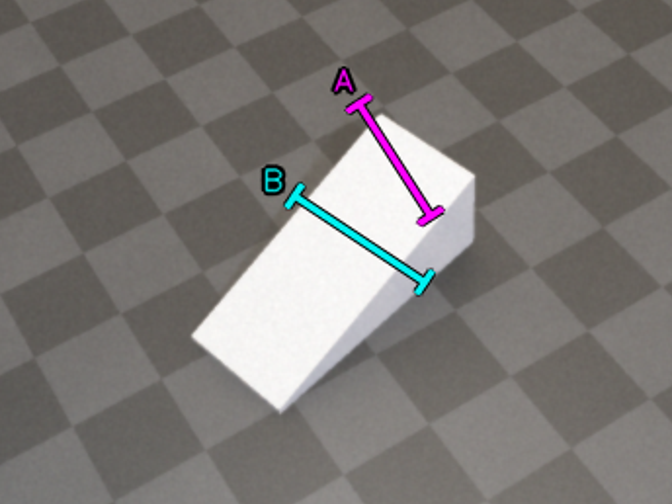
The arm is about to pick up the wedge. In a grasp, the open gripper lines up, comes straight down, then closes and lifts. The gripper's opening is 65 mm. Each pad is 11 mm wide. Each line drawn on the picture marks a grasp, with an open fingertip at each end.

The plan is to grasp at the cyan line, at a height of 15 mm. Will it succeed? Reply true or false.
true
